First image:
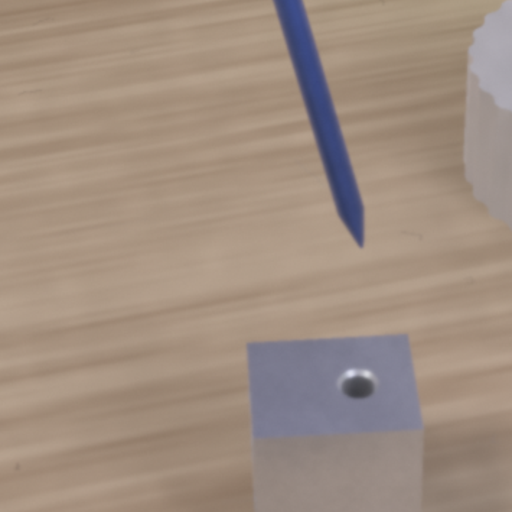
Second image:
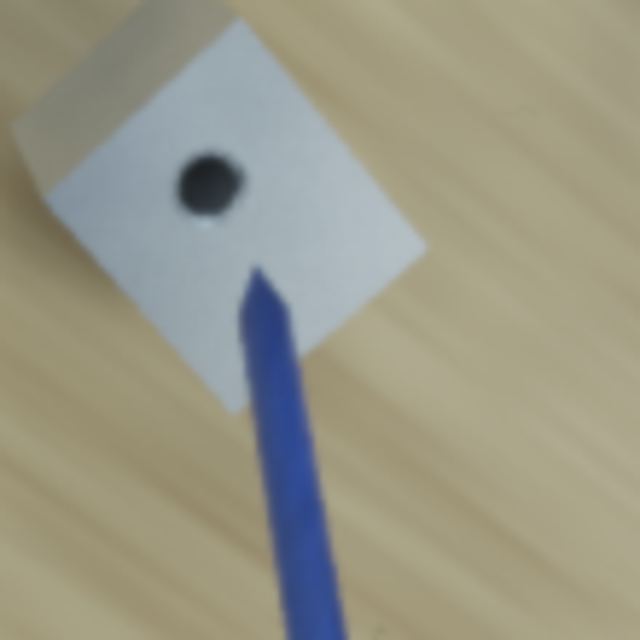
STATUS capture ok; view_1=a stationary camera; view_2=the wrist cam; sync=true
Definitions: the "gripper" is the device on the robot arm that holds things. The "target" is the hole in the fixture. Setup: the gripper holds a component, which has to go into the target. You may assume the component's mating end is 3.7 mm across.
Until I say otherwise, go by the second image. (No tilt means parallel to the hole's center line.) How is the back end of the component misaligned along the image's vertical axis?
Tilted down
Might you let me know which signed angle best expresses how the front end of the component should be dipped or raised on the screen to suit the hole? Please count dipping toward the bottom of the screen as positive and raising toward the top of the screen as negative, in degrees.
+22°
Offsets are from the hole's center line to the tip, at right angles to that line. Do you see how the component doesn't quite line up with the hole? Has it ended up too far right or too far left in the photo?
It's ended up too far left.
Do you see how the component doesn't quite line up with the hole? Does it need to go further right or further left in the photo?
It needs to go further right.
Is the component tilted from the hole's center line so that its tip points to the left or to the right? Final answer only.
Right
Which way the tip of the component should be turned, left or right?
It should be turned to the left.
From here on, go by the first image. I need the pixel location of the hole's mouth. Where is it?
[358, 384]
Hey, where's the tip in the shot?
[361, 247]
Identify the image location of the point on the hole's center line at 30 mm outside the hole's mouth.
[358, 223]
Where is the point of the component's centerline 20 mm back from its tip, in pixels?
[322, 115]
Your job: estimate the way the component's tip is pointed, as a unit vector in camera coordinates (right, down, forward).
[0.29, 0.89, 0.35]
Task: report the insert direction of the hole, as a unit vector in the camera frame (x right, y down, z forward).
[0.05, 0.78, 0.62]
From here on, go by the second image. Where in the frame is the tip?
[256, 268]
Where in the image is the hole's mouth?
[209, 188]
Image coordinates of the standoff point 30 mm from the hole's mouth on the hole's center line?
[281, 284]
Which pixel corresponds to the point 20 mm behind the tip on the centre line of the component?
[286, 452]
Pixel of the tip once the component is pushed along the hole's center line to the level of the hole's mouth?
[198, 189]
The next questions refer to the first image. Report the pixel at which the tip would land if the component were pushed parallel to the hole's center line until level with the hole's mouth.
[361, 380]
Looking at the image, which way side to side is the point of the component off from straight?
Right
